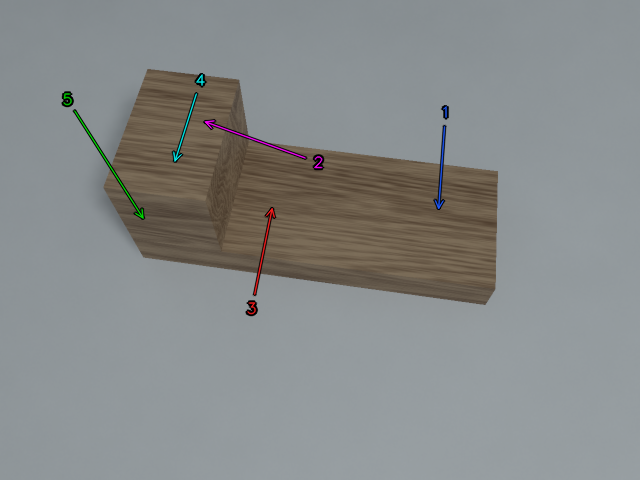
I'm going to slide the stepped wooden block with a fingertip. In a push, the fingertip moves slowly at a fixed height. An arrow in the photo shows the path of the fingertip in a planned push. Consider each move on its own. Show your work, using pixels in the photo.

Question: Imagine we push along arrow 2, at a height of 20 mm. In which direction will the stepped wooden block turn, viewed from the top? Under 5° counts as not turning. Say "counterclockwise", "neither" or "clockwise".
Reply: Center of mass: [273, 195]
Path: [305, 158] to [205, 121]
Looking along the push, its line passes 24 mm right of the center of mass.
Pushing on the right turns it counterclockwise.
Answer: counterclockwise

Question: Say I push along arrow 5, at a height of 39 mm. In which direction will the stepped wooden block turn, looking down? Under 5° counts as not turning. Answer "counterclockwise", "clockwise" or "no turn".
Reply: Center of mass: [273, 195]
Path: [74, 110] to [142, 217]
Looking along the push, its line passes 54 mm right of the center of mass.
Pushing on the right turns it counterclockwise.
Answer: counterclockwise

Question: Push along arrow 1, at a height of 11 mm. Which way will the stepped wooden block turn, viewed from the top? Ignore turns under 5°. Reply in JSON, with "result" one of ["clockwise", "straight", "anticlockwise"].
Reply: Center of mass: [273, 195]
Path: [444, 126] to [438, 208]
Looking along the push, its line passes 74 mm left of the center of mass.
Pushing on the left turns it clockwise.
Answer: {"result": "clockwise"}
